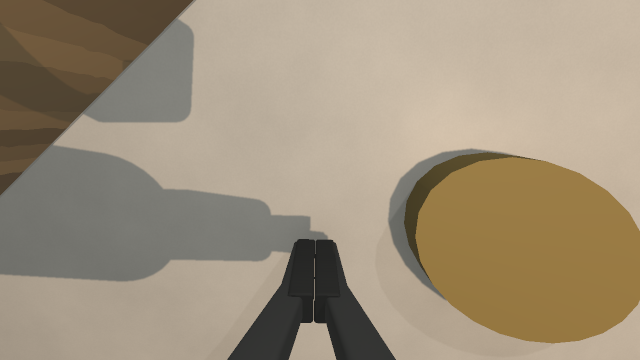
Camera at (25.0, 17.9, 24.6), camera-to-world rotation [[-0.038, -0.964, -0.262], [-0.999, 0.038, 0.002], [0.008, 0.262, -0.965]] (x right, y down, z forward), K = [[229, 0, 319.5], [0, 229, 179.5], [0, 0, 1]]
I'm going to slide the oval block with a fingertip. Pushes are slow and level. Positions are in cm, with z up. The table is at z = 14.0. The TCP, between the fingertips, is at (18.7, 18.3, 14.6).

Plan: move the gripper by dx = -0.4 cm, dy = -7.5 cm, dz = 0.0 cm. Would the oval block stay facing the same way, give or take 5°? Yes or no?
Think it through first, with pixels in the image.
The push goes from (315, 250) to (466, 251).
In the image, it goes mostly right.
The center of mass is at (522, 253).
The push's line passes through the center of mass.
Pushing right, through the center of mass, slides it with almost no turn.
Answer: Yes

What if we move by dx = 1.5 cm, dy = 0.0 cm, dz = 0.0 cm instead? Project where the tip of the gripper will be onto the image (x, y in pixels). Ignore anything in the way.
(313, 222)
